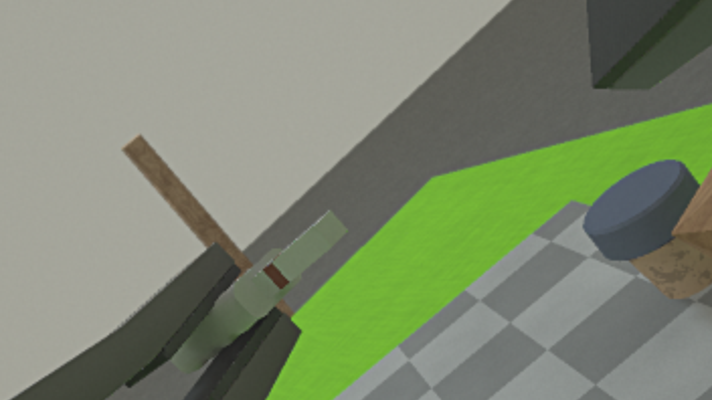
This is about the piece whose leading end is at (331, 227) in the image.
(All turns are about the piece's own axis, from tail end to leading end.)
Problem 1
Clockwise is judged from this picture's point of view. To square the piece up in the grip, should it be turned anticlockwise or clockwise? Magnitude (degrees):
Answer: Anticlockwise, 6.1°
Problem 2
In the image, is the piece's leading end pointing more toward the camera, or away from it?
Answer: Toward
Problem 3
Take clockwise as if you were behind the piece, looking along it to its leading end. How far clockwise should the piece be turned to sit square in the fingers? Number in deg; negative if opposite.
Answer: 6.1
